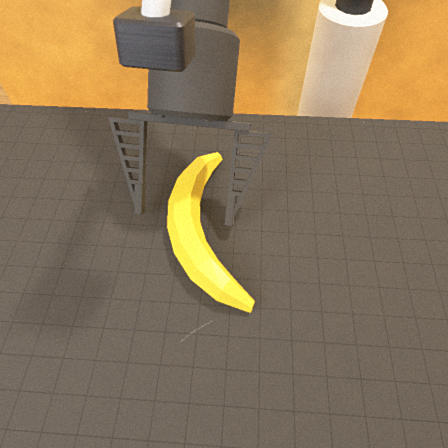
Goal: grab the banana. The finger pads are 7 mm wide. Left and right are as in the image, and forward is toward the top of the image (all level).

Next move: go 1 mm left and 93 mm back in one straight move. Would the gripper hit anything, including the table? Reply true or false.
true
